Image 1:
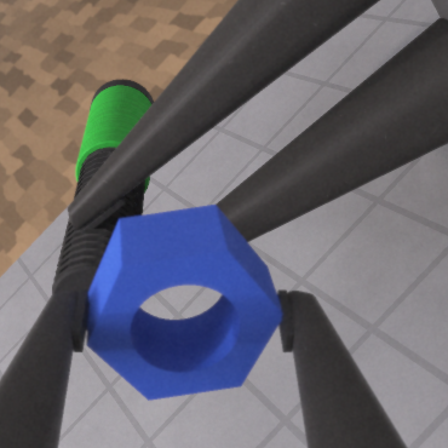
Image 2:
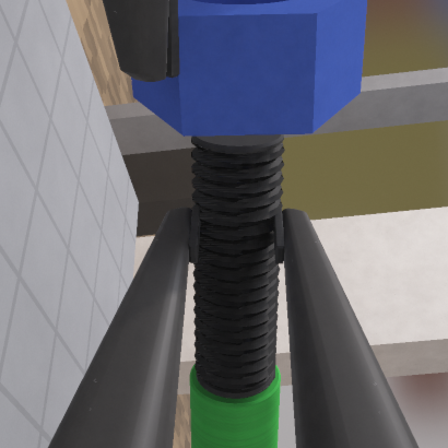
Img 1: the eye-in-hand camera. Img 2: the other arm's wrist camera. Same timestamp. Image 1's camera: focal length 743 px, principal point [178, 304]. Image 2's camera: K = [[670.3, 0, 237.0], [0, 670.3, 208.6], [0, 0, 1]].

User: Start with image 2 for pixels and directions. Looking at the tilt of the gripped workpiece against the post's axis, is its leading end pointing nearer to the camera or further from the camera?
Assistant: Further
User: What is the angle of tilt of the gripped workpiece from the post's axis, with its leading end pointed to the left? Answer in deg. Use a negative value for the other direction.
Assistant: -2
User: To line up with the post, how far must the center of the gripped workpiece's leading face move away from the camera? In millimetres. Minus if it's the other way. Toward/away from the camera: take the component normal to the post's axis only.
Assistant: 31.1
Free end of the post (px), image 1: [92, 301]
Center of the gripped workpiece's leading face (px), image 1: [177, 279]
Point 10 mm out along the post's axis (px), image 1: [89, 324]
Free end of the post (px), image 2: [237, 131]
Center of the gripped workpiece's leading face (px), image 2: [246, 96]
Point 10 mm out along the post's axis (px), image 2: [238, 92]
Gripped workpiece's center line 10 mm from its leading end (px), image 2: [245, 45]
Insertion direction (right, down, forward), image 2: [-0.01, 0.91, 0.41]
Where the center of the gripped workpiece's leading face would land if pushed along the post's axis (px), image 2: [245, 178]
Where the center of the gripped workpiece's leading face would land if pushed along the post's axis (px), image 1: [178, 241]
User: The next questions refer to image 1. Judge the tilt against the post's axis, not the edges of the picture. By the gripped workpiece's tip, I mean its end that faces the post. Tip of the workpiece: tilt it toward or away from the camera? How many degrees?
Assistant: Toward, 2°
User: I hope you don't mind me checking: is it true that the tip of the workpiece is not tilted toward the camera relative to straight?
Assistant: Yes
